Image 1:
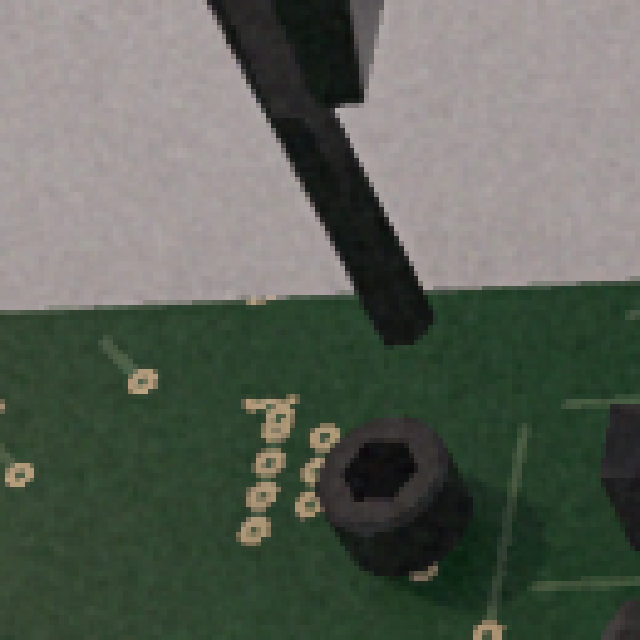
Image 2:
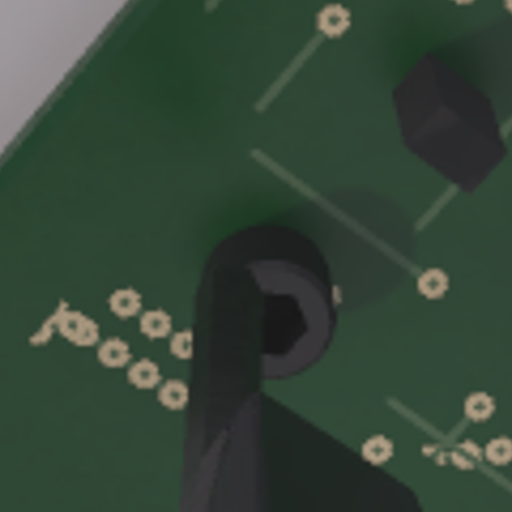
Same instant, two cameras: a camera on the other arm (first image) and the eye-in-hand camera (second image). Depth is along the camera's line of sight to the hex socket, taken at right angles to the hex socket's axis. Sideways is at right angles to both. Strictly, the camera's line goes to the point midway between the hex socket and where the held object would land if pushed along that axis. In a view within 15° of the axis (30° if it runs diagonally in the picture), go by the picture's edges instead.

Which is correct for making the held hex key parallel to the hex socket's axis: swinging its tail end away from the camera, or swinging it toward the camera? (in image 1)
toward
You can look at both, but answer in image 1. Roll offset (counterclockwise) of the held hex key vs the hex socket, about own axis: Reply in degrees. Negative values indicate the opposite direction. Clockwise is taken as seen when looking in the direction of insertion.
5
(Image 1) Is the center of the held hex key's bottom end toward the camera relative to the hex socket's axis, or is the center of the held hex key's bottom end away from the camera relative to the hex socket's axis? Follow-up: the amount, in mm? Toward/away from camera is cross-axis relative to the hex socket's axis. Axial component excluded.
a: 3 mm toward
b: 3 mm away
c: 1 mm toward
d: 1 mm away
b
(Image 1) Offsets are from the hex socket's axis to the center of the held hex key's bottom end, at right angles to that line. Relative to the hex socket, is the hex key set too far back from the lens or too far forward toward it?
Too far back from the lens, 3 mm.
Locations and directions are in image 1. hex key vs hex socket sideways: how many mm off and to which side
5 mm, right
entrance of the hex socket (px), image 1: (379, 470)
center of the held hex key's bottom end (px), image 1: (406, 324)
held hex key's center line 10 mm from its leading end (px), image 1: (348, 210)
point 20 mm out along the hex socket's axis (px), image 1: (263, 264)
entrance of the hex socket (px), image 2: (270, 324)
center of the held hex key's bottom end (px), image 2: (229, 290)
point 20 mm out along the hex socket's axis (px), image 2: (291, 505)
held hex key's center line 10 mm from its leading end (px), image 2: (225, 375)
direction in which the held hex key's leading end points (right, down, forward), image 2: [-0.04, -0.43, 0.90]
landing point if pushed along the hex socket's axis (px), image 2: (225, 239)
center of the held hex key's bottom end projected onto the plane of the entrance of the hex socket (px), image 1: (439, 387)
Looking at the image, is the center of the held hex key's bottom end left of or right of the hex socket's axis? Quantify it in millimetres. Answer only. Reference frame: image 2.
2 mm left
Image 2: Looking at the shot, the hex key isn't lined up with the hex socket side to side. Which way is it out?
Left
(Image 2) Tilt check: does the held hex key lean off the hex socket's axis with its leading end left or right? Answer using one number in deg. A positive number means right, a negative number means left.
3
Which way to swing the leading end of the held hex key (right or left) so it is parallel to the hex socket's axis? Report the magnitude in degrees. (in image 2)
3° left
